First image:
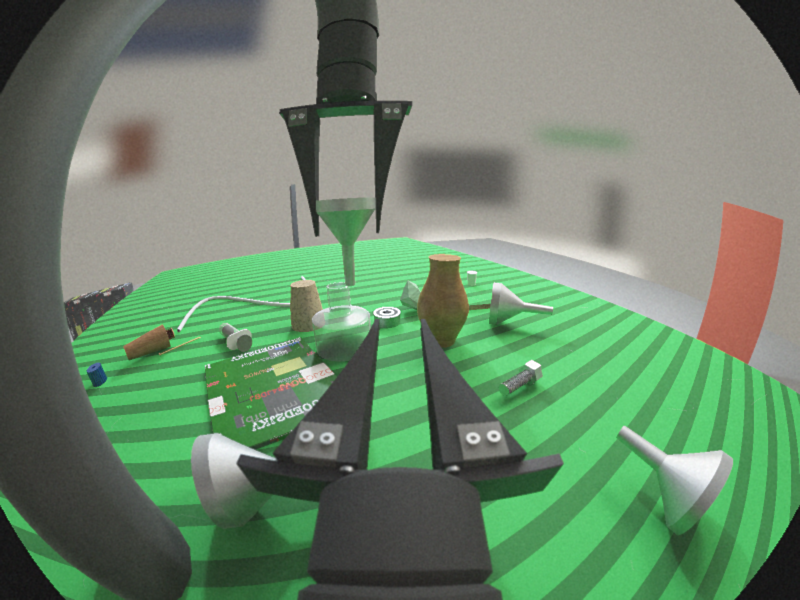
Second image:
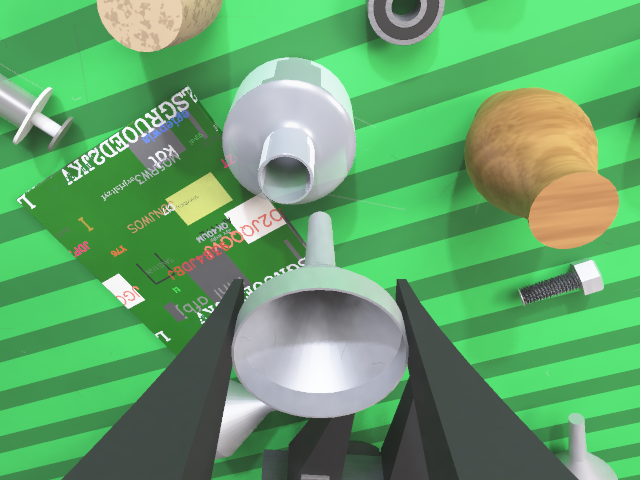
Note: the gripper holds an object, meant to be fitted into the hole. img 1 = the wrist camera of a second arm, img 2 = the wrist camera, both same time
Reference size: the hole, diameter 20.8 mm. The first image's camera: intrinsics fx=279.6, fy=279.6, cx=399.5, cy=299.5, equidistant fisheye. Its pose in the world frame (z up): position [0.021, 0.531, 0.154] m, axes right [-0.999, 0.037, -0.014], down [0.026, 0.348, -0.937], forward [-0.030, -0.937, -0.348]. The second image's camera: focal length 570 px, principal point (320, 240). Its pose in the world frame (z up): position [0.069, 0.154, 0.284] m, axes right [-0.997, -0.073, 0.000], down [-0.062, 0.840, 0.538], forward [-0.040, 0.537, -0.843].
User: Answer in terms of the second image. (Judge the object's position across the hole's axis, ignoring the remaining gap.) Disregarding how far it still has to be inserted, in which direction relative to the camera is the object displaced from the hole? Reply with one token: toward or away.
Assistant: away
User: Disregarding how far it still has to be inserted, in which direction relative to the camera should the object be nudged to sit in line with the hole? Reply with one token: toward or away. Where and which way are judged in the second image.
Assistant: toward
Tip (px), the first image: (350, 284)
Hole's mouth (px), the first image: (337, 285)
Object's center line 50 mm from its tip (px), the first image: (347, 232)
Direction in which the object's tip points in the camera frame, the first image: [0.01, 0.94, 0.35]
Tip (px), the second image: (319, 221)
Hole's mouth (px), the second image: (285, 179)
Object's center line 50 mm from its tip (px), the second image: (319, 294)
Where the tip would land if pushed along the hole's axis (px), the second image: (319, 215)
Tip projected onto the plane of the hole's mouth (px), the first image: (350, 289)
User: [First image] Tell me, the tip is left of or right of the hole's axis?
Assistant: Right
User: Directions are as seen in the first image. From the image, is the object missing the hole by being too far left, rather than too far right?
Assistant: No
